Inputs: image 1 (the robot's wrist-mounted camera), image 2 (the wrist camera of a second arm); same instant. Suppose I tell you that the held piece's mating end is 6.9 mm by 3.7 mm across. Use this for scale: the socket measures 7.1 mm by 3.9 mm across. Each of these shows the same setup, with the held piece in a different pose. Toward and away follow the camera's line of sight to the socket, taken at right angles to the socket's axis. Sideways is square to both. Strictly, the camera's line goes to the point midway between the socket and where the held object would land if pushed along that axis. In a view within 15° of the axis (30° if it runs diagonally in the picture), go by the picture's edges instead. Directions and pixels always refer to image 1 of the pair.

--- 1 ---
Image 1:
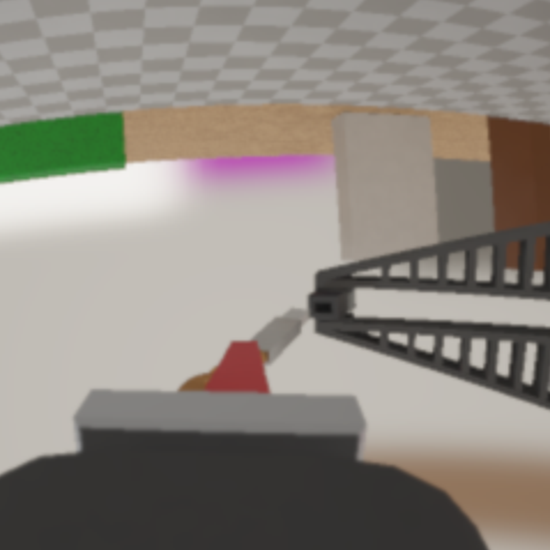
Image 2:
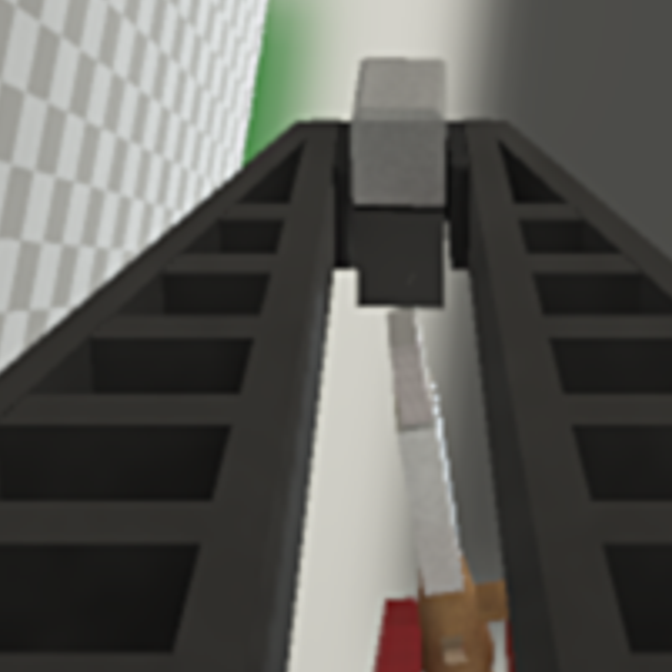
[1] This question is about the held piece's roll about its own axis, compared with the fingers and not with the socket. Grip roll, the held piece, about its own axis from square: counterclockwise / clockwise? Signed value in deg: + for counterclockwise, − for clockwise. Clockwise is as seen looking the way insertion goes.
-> 0

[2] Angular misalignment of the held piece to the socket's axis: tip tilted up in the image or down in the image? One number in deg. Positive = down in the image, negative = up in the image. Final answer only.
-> -7

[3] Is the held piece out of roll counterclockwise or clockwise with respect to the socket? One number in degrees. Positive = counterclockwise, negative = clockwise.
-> -6
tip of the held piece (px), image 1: (300, 313)
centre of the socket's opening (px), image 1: (322, 307)
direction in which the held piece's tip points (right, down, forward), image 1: [0.43, -0.46, 0.78]
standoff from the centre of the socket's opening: 11.1 mm

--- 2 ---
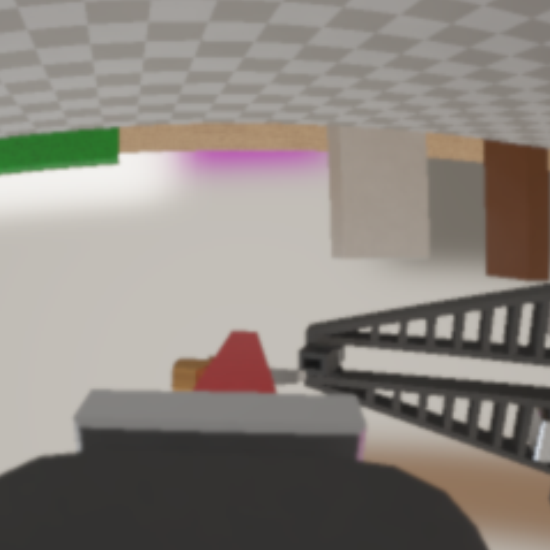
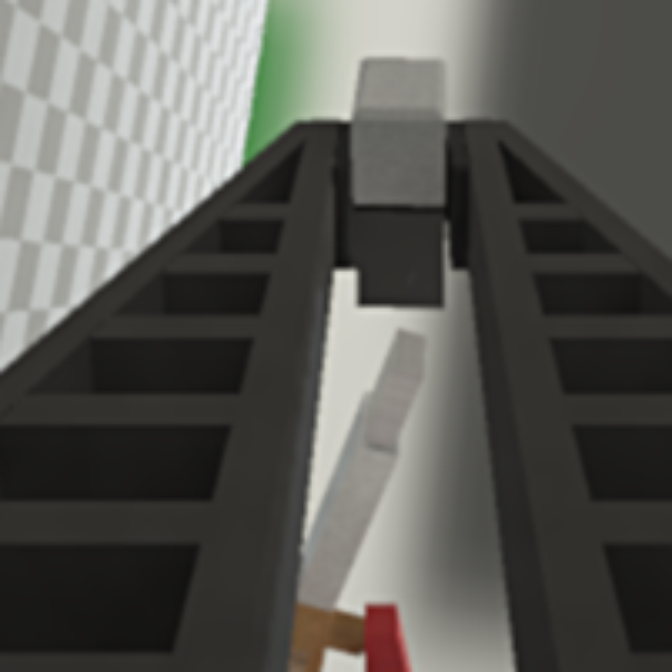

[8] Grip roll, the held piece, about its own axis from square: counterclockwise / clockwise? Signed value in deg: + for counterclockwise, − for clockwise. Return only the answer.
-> 5

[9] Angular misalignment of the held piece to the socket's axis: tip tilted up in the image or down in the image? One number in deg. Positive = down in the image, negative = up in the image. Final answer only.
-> 18

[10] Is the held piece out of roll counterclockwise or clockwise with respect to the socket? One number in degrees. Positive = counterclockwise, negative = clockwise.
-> 1
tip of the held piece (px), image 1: (297, 375)
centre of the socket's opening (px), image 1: (312, 364)
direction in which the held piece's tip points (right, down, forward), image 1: [0.42, -0.04, 0.91]
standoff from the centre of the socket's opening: 12.2 mm

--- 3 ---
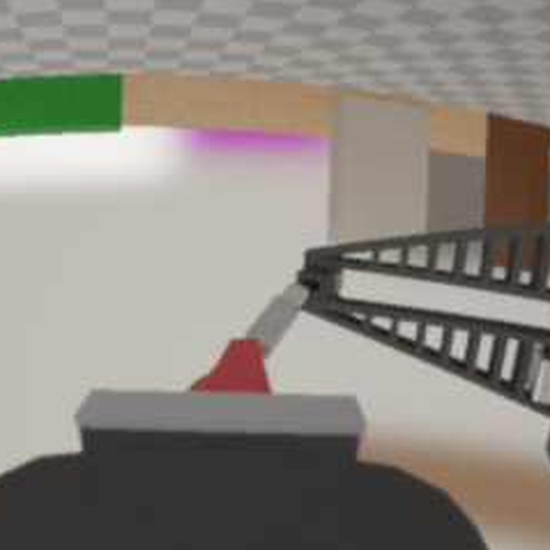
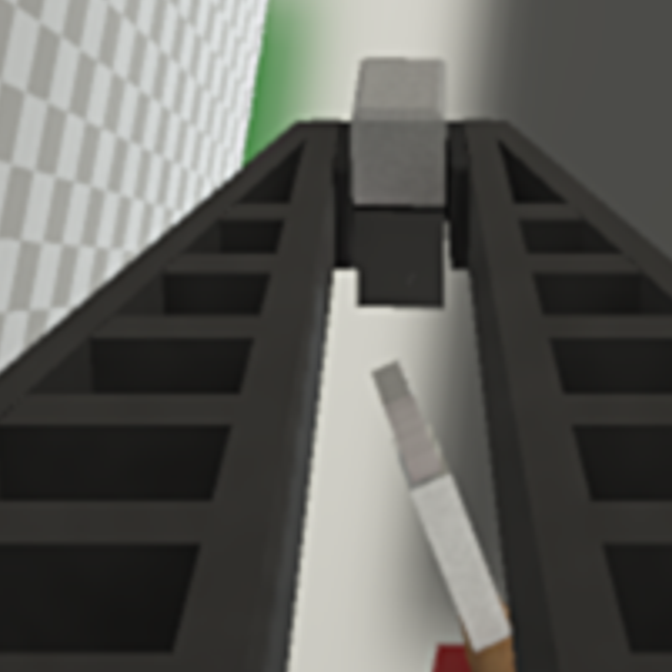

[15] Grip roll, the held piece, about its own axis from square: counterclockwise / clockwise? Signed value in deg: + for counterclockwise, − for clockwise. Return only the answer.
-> -17

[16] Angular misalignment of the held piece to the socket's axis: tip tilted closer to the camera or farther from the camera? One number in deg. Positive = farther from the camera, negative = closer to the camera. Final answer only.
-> -9

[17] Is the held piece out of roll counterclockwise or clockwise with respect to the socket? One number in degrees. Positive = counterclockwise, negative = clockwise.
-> -17
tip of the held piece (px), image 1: (298, 289)
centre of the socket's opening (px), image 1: (310, 285)
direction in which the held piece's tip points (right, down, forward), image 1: [0.41, -0.60, 0.69]
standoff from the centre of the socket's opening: 14.6 mm

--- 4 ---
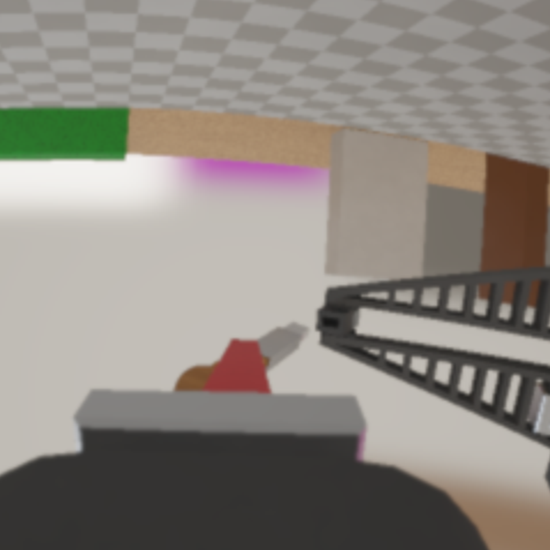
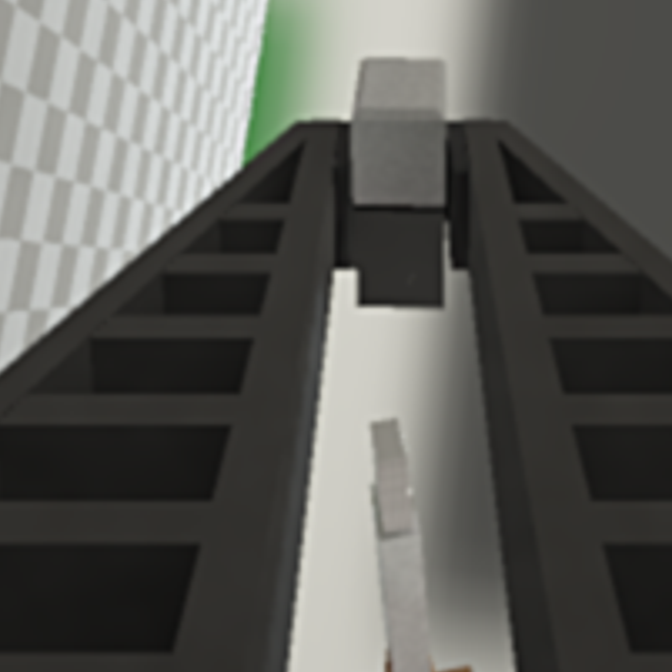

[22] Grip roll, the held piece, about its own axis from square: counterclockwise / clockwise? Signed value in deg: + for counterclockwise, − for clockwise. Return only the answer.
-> -12

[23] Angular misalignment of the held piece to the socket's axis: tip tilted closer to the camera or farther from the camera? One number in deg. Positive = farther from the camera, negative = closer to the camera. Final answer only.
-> -2

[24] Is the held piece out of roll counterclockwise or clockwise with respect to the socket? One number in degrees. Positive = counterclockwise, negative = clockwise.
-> -12
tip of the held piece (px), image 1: (300, 329)
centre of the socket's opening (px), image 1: (330, 322)
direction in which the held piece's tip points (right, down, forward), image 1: [0.43, -0.34, 0.83]
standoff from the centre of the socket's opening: 27.1 mm
